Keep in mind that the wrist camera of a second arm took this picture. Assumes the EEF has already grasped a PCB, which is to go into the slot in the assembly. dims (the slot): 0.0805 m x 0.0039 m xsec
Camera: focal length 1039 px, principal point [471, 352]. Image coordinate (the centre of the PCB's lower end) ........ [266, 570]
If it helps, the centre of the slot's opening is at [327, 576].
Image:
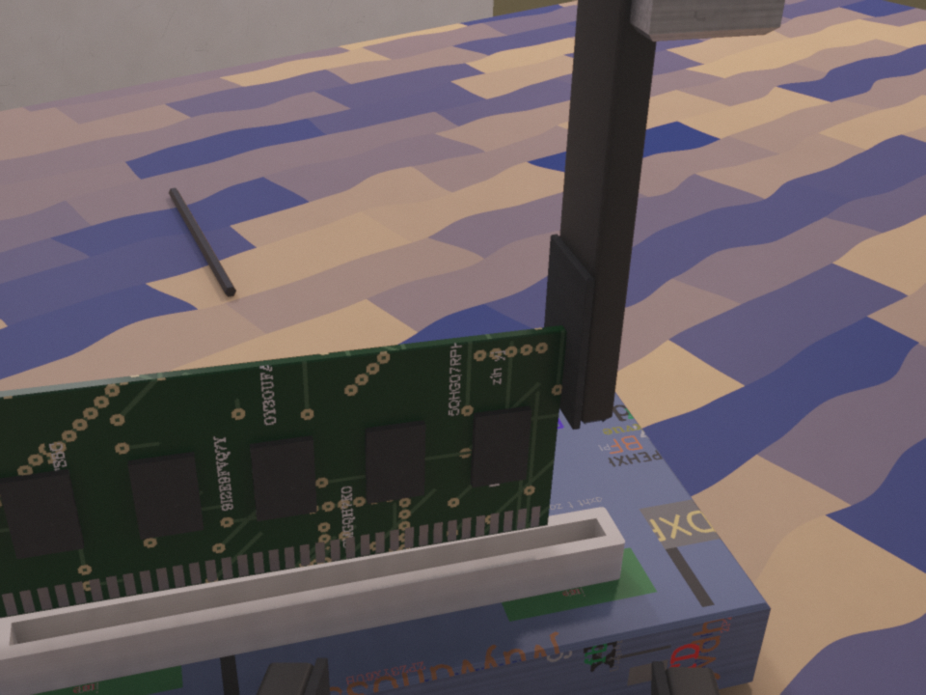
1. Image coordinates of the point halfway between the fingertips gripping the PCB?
[255, 449]
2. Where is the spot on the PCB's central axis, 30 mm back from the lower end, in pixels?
[249, 379]
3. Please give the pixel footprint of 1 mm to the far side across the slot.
5.2
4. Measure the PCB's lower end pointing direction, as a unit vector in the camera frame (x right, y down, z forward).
[-0.04, 0.85, 0.53]
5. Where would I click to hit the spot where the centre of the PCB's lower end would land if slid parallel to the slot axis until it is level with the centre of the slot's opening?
[268, 591]
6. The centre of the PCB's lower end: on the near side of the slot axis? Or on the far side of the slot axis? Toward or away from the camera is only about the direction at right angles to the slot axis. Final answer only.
near side
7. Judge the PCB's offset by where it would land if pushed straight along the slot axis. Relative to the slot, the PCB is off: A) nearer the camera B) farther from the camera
A
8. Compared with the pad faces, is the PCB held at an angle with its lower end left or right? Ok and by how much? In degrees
left, 0.9°
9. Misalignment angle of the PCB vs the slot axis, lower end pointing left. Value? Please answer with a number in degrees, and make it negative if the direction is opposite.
+0.6
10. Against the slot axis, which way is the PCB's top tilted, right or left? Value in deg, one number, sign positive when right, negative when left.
+0.6
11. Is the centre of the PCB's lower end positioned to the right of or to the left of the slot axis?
left
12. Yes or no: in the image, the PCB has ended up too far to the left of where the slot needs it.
Yes
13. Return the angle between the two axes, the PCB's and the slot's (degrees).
0.6°
